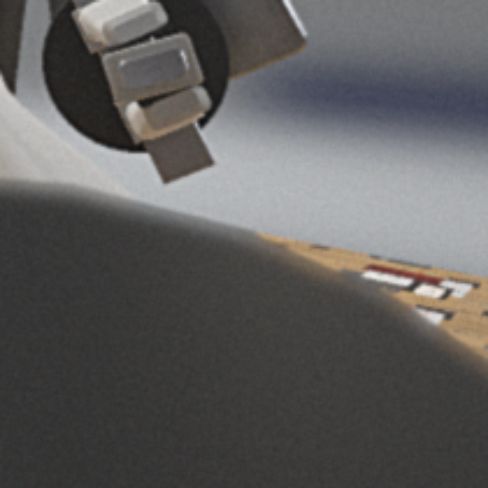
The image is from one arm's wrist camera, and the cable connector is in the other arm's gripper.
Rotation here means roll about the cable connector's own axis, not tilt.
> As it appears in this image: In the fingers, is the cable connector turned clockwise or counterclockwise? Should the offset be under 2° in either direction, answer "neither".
Clockwise
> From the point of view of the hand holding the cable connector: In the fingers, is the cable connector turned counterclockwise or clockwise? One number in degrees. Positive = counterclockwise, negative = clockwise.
8
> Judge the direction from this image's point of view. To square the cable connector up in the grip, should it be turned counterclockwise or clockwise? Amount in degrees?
8° counterclockwise
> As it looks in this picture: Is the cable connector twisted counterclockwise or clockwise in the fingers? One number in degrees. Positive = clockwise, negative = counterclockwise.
8
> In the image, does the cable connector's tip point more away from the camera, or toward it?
Toward
